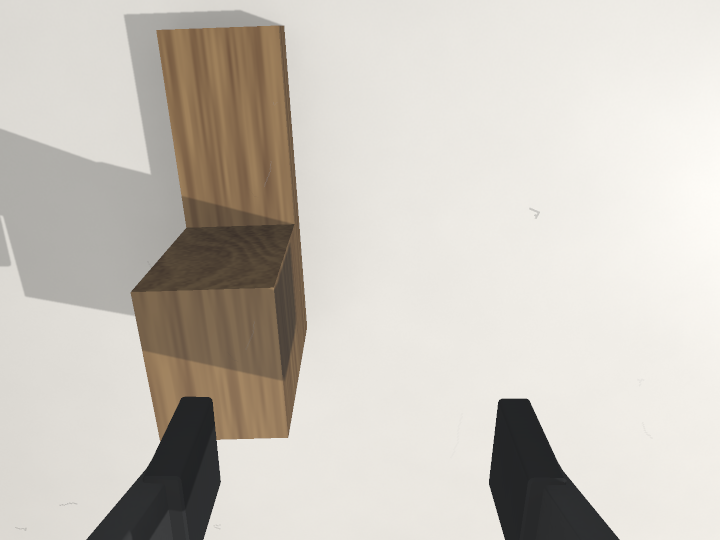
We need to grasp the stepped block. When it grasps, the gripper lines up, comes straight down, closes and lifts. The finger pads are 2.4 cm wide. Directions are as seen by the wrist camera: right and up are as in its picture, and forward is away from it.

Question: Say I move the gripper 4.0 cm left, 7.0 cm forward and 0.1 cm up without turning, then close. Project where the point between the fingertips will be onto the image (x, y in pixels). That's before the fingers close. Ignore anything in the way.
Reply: (246, 382)

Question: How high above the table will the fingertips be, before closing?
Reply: 3.0 cm

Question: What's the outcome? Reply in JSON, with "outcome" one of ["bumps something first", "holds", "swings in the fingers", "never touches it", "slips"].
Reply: {"outcome": "holds"}

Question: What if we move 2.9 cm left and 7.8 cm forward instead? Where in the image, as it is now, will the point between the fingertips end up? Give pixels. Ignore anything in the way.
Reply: (281, 382)

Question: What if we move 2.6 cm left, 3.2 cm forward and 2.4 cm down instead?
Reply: (270, 490)

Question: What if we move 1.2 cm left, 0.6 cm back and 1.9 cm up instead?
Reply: (304, 370)

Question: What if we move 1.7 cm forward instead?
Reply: (355, 425)

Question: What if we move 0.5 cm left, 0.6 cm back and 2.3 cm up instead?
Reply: (335, 351)

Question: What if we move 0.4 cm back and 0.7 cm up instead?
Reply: (355, 415)

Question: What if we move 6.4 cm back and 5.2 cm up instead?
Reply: (351, 197)
